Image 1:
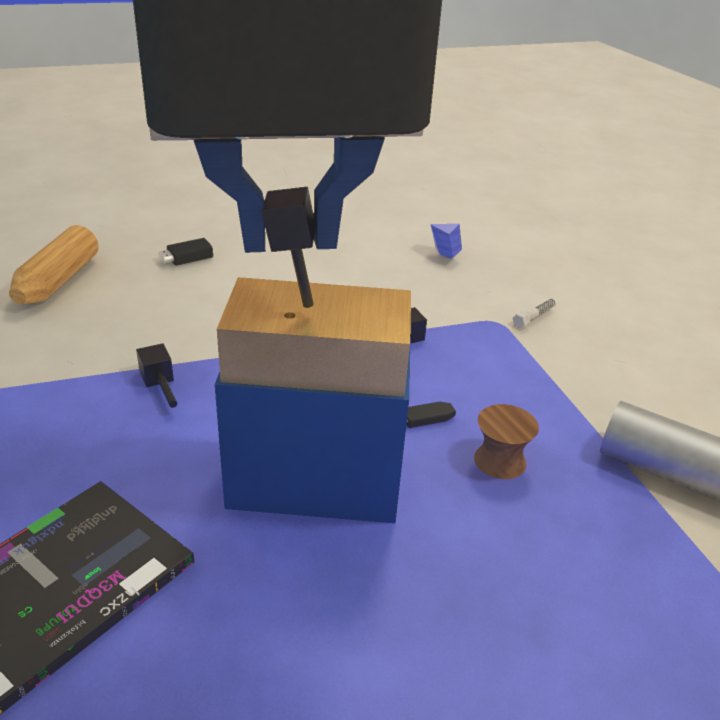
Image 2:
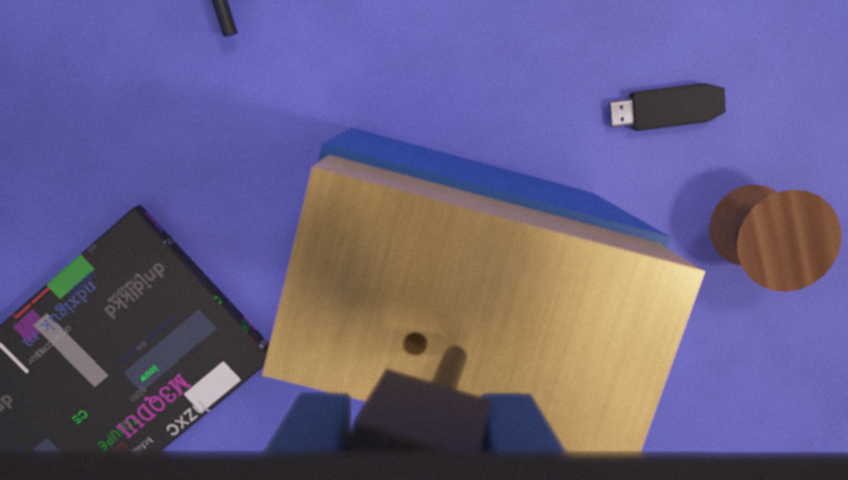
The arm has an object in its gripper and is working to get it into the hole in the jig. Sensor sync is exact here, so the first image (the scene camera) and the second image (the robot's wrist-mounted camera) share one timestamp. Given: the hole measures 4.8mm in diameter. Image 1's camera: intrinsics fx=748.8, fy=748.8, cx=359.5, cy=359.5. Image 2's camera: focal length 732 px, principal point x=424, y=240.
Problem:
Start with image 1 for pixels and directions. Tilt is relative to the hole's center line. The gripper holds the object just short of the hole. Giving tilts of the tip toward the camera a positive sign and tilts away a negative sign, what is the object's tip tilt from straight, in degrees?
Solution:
-2°
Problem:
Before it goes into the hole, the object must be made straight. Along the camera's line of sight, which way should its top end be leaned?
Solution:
Away from the camera
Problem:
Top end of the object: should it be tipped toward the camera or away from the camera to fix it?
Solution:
away
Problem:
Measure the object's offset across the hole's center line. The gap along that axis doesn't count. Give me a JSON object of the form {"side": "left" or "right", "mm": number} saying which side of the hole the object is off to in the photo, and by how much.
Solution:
{"side": "right", "mm": 7.5}
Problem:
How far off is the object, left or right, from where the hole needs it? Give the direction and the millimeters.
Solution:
7.5 mm right
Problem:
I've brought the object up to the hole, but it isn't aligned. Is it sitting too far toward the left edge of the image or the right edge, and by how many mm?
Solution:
The right edge, 7.5 mm
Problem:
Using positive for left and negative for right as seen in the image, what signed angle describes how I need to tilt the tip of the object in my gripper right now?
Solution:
11°
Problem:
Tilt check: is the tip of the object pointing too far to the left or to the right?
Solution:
right
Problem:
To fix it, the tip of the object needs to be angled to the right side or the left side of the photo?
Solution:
It needs to be angled to the left side.
